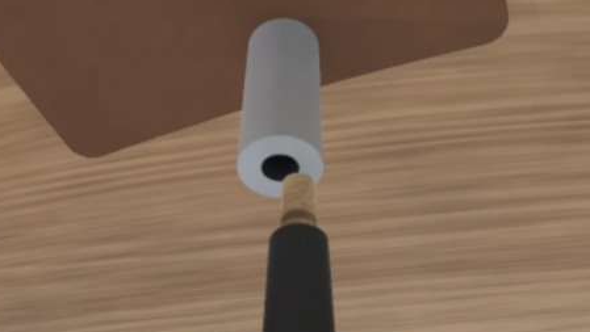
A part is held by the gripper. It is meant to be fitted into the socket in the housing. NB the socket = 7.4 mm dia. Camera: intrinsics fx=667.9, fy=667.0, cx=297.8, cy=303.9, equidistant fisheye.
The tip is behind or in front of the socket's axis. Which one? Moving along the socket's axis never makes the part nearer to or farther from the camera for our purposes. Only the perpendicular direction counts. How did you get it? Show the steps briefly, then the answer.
Tip at [298, 184], socket at [280, 168]
Gap along the axis ≈ 3.6 mm
Pushed straight in, it lands at [298, 171]
Its miss has a component of 3.4 px away from the viewer
Scale that way ≈ 3.74 px/mm
Offset = 3.4 / 3.74 = 0.9 mm
So: behind
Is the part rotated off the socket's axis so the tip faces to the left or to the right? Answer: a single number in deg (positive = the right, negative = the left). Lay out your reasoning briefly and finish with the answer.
Tip at [298, 184]
30 mm back along its center line: [298, 317]
If it were straight, that would be at [298, 317]
The difference has a component of 0.0 px to the left
At about 6.22 px/mm, that's 0.0 / 6.22 = 0.0 mm
Its back end leans asin(0.0 / 30) = 0° that way
So: 0
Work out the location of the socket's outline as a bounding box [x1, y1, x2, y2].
[260, 153, 299, 181]
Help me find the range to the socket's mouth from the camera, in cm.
12.8 cm
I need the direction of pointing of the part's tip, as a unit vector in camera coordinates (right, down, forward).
[0.00, -0.82, 0.57]
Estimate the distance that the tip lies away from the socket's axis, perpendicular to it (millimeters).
3.7
